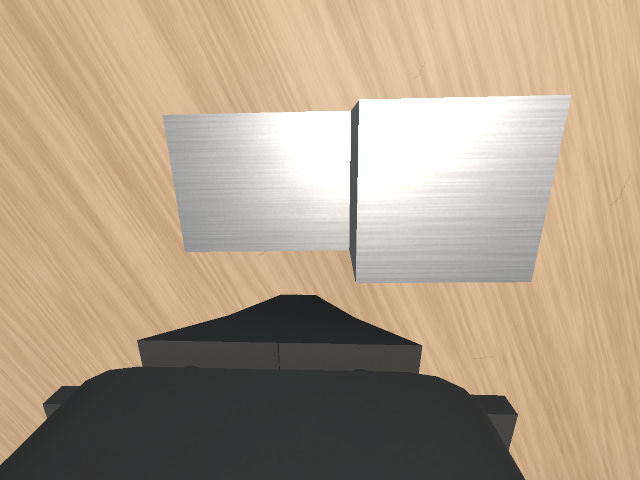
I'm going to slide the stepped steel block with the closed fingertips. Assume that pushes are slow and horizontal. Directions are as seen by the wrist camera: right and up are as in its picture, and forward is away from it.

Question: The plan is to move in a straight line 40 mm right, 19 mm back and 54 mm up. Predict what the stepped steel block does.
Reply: It slides, and turns counterclockwise by about 30° (seen from above).

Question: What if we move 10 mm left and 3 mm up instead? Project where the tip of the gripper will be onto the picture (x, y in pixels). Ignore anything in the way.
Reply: [272, 300]
